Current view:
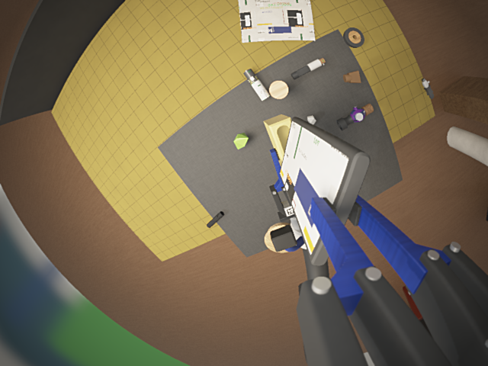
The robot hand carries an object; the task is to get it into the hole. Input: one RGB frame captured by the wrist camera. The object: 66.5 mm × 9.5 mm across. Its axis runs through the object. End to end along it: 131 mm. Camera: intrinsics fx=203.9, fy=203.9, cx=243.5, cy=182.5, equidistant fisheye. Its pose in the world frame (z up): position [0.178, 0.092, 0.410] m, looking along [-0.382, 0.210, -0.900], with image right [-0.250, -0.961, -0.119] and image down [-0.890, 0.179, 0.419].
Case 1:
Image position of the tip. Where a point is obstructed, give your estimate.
(289, 147)

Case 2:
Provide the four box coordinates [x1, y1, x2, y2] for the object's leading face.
[280, 118, 298, 175]

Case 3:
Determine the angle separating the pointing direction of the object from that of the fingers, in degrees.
4°

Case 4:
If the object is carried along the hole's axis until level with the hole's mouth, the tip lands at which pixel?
(286, 144)

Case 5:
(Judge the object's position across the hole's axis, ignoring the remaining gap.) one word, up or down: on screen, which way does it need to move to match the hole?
down

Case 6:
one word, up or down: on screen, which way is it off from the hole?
up

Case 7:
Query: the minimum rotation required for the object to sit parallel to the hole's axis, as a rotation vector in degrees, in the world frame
[2, 1, 0]

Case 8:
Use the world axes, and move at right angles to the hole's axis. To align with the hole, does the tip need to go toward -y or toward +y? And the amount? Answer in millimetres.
-y, 4 mm

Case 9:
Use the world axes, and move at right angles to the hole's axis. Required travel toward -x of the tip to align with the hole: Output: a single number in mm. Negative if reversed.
14

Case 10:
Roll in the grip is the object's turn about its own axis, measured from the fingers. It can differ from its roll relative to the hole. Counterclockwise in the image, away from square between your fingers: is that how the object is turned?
No

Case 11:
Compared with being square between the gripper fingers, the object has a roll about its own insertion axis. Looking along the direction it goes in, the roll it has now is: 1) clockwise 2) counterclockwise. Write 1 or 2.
1

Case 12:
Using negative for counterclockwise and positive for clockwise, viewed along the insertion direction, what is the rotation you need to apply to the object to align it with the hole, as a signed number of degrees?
-32°

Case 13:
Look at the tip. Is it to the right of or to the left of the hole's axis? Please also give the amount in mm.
left, 8 mm

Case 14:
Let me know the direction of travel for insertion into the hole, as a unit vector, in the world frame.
[0.00, 0.14, -0.99]

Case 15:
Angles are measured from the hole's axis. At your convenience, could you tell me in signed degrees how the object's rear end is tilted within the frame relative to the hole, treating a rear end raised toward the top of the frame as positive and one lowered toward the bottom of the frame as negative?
-2°

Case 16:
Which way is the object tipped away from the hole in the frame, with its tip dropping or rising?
rising

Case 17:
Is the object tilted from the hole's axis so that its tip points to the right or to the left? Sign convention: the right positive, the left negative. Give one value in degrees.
2

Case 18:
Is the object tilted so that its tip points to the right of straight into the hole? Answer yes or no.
yes

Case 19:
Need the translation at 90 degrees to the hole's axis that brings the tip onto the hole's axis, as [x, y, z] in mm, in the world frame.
[-13.8, -4.2, -0.6]
